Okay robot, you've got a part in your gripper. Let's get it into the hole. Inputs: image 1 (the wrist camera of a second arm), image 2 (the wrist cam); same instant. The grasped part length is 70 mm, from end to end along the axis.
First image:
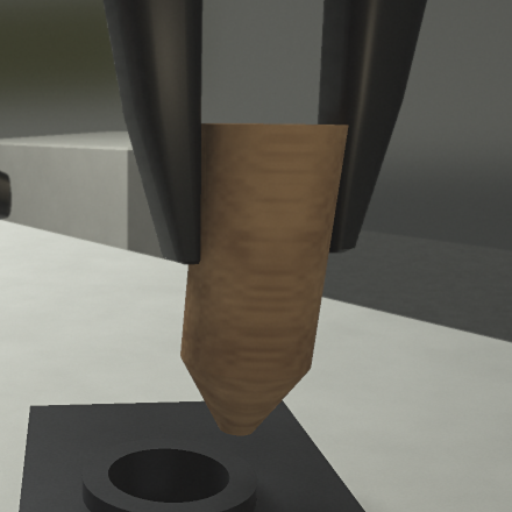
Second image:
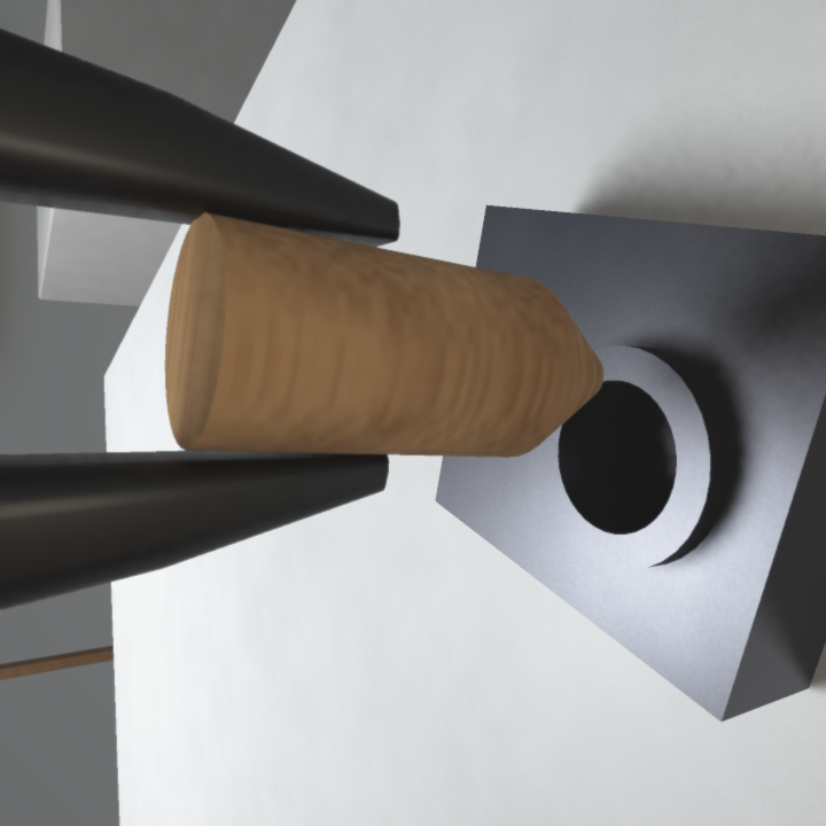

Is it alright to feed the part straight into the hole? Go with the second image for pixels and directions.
Not yet. Tilt the part's rear end 3° down in the image, pivoting on its tip. Move the part 15.3 mm down in the image and 5.6 mm away from the camera. Then guide it straight in.
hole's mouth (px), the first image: (168, 473)
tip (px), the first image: (236, 429)
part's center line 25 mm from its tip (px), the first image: (247, 330)
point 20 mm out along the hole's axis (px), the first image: (169, 400)
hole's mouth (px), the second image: (611, 456)
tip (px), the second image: (586, 376)
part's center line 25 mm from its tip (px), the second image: (475, 364)
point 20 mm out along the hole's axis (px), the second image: (533, 461)
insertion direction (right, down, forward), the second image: [0.85, -0.01, 0.52]
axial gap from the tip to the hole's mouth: 12.1 mm
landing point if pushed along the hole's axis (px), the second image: (632, 377)
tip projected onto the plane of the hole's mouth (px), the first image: (233, 473)

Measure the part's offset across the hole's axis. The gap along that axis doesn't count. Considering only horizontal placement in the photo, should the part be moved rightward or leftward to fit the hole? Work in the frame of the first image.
It should be moved leftward.
